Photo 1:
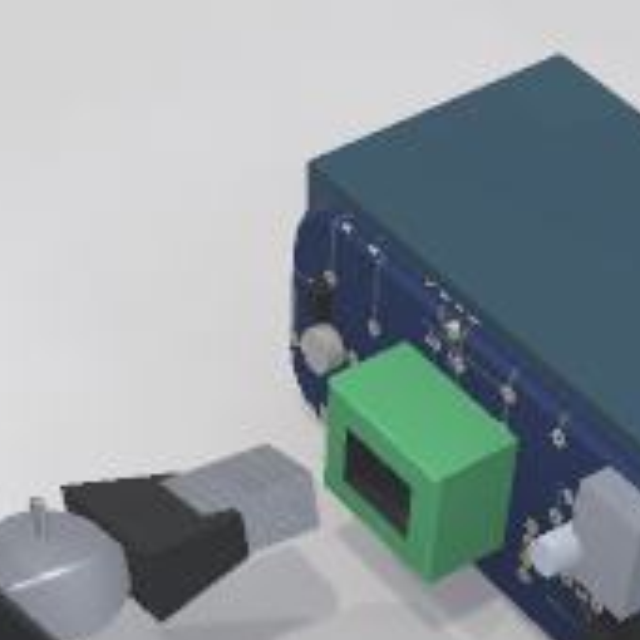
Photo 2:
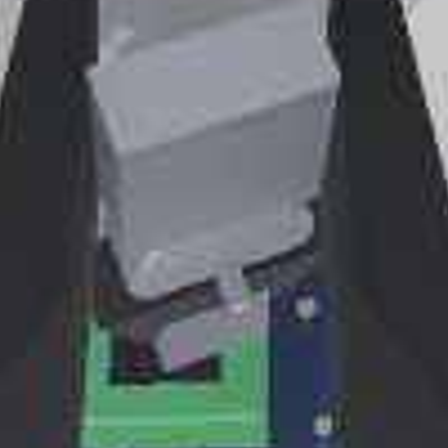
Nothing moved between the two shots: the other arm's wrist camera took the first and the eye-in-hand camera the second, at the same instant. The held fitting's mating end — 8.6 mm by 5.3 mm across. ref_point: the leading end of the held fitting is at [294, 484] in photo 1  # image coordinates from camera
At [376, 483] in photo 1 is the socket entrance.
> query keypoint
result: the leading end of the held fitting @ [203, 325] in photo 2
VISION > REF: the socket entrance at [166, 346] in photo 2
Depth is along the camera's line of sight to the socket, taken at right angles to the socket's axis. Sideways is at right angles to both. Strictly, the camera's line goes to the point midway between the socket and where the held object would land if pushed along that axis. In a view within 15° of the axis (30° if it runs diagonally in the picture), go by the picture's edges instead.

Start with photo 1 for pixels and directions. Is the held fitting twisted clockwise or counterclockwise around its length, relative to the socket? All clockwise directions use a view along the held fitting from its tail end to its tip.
Counterclockwise
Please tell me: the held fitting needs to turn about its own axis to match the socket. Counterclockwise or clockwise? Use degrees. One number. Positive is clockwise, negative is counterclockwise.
+20
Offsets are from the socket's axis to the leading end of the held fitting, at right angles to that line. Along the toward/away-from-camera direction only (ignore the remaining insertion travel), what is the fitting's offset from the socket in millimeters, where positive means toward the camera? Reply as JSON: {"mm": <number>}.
{"mm": -2.2}
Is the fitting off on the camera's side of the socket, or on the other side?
the other side
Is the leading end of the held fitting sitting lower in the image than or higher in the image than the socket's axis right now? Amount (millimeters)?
3.2 mm higher
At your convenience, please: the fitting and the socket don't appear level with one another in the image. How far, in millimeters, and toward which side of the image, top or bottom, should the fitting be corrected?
Toward the bottom, 3.2 mm
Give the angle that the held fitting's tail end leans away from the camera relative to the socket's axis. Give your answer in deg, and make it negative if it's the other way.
+4
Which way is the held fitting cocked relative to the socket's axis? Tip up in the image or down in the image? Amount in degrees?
5° down
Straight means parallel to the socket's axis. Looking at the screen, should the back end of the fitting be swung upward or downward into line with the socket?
downward
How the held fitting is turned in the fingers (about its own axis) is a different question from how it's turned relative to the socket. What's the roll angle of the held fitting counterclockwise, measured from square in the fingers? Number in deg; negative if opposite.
+20
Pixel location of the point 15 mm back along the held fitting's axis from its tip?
[145, 539]
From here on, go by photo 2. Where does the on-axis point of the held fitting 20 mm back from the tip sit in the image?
[207, 239]
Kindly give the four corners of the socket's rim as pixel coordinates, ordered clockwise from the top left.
[110, 311], [223, 308], [222, 381], [108, 385]
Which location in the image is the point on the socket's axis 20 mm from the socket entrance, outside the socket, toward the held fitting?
[133, 266]
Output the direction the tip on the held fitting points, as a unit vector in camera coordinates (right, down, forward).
[-0.06, 0.49, 0.87]
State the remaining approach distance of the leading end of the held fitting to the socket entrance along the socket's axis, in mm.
6.3 mm
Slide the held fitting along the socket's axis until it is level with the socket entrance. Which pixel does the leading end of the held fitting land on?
[211, 348]
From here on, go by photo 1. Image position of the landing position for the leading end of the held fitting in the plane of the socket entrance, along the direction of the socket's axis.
[351, 456]
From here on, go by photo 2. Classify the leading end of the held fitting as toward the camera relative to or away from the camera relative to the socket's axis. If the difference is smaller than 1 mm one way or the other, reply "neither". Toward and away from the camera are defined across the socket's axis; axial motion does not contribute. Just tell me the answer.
Toward
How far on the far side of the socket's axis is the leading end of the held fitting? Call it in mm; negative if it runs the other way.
-1.7
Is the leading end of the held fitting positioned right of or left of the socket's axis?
Right
